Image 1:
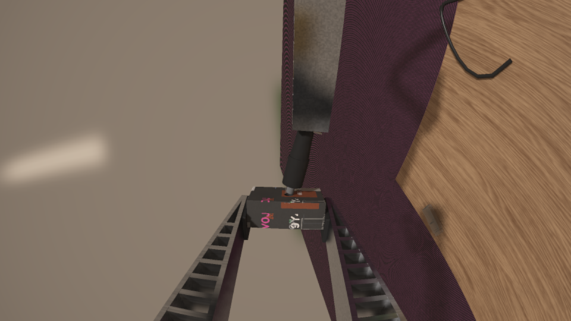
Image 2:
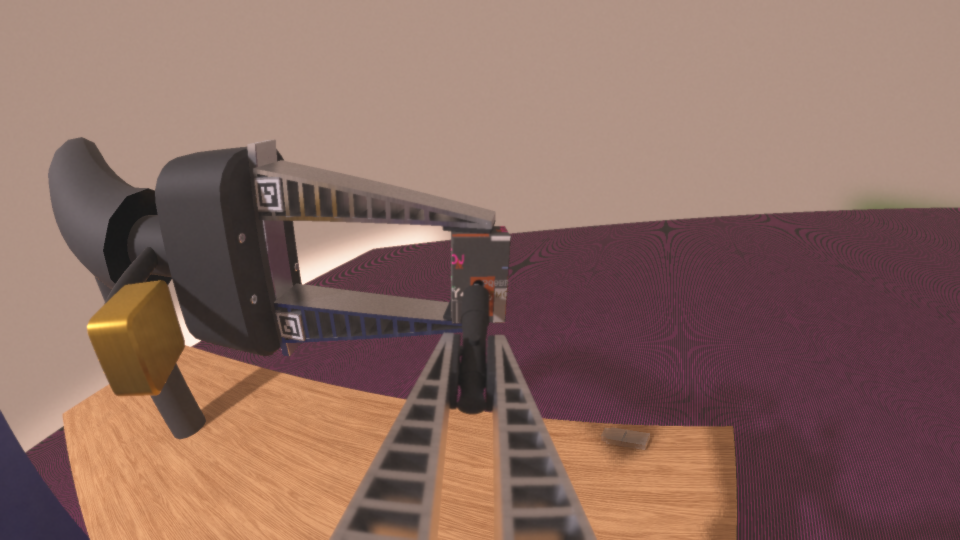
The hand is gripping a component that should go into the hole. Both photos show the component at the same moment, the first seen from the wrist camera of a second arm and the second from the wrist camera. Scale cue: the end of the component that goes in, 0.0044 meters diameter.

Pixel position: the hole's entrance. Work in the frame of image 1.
[288, 194]
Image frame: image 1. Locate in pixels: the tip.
[289, 192]
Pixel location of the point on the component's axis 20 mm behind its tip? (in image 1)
[298, 159]
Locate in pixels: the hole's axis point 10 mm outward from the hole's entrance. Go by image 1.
[289, 177]
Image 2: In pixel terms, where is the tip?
[476, 287]
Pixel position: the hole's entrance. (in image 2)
[478, 285]
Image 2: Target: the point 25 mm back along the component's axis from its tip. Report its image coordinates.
[474, 327]
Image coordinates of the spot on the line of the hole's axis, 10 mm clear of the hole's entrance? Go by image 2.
[480, 295]
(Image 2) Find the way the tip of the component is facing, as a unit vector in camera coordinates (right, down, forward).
[0.02, -0.58, 0.81]
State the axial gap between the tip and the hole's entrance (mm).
1.7
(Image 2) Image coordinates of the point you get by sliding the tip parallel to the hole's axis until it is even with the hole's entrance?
[476, 286]
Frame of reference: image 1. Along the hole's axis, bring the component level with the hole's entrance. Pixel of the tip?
[289, 195]
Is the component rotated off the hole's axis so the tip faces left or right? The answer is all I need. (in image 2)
right
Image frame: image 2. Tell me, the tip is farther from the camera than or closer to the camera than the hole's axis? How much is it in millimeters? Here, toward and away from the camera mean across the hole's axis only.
0.3 mm farther
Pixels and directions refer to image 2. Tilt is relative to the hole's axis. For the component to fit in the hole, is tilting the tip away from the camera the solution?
Yes
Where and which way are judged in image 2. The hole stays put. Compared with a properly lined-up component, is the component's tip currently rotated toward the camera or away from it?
The tip is rotated 10° toward the camera.
